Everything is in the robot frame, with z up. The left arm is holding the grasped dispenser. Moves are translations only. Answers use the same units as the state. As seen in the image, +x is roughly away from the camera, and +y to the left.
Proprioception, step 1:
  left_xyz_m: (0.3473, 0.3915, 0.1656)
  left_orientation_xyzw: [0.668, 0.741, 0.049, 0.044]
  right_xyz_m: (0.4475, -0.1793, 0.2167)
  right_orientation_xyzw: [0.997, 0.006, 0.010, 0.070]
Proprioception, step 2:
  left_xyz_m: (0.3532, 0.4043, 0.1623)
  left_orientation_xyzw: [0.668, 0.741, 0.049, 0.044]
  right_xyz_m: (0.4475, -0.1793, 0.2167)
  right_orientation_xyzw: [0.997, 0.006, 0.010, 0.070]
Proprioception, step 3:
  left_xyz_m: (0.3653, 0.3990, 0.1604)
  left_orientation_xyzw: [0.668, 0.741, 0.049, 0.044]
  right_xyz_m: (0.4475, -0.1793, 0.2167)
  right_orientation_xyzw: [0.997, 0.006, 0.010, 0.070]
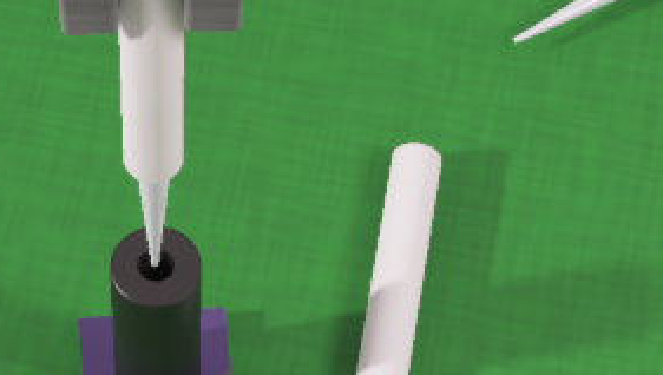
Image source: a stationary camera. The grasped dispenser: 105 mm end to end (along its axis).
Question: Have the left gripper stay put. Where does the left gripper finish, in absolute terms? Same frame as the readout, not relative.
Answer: (0.3653, 0.3990, 0.1604)

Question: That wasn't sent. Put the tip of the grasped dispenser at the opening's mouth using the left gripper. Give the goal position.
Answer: (0.3685, 0.3991, 0.1533)
